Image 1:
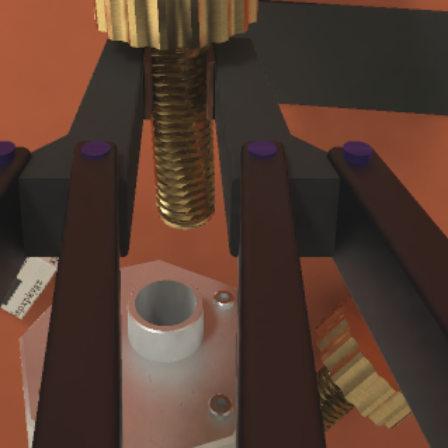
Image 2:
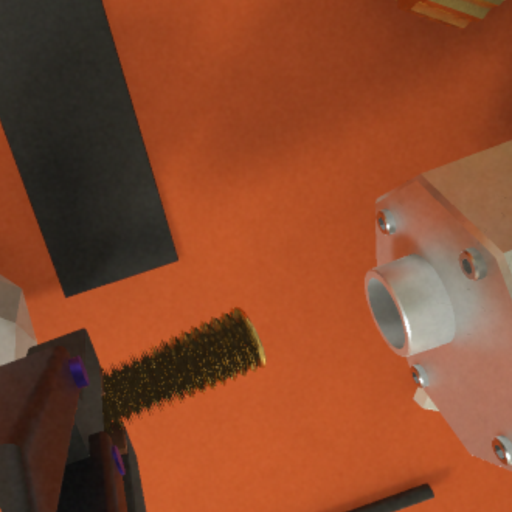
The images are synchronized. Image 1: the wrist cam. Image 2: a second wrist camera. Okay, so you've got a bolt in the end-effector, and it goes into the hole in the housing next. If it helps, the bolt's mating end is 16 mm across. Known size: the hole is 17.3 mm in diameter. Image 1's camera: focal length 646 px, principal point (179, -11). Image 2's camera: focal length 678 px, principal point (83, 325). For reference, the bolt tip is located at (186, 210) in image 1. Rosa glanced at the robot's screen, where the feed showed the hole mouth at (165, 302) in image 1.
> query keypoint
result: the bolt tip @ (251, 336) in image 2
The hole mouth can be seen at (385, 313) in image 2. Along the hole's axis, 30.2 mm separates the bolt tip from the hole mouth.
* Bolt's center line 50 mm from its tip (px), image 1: (177, 41)
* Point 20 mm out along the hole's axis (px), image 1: (165, 241)
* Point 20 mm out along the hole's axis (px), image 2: (301, 343)
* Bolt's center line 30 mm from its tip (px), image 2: (132, 388)
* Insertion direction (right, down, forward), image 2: [0.93, -0.34, -0.10]
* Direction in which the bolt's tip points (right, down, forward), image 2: [0.91, -0.40, -0.03]
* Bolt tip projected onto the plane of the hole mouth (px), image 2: (380, 291)
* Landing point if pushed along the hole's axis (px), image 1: (185, 302)
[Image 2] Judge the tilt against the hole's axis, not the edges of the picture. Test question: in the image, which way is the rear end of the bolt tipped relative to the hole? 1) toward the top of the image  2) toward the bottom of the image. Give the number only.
2
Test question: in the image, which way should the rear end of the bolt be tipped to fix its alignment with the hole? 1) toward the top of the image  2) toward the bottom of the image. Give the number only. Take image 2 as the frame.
1
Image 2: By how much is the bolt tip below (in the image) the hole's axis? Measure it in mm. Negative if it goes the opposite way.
-5.2
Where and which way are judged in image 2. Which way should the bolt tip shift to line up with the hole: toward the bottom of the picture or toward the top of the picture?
Down
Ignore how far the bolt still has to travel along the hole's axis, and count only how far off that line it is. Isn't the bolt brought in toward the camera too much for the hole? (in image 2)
Yes
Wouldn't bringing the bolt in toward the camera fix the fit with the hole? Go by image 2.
No
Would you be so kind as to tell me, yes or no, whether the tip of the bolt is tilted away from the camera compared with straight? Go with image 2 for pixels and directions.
Yes
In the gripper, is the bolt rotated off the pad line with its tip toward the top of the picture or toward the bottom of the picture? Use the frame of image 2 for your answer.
Up
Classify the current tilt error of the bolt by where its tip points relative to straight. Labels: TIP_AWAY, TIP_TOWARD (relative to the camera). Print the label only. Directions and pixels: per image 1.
TIP_AWAY
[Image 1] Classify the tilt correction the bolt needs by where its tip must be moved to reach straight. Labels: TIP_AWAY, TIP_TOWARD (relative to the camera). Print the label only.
TIP_TOWARD
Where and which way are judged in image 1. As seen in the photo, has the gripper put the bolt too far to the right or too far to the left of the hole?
It has put it too far to the right.
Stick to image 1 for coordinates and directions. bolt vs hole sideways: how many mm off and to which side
5.7 mm, right
